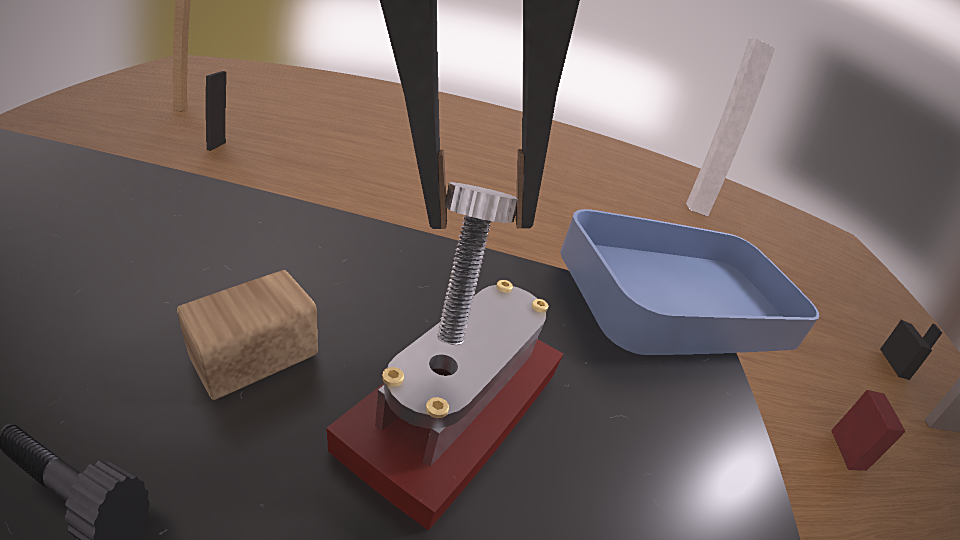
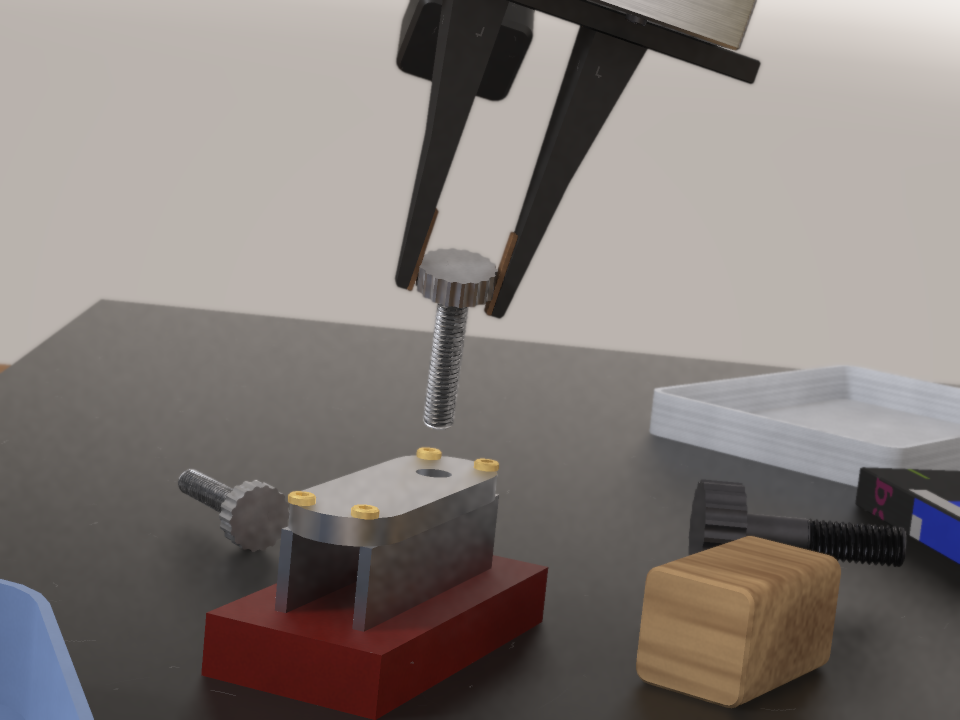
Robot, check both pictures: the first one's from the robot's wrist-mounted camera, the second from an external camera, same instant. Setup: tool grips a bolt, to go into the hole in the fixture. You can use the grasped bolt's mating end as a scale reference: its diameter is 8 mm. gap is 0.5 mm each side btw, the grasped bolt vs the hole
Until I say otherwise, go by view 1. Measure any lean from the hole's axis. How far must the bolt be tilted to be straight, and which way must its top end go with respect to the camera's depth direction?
19 degrees, top end toward the camera

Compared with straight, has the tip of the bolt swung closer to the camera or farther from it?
closer

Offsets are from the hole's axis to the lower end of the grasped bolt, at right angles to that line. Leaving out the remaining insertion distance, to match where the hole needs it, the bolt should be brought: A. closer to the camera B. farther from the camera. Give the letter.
B

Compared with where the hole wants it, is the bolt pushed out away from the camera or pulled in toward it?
Pulled in
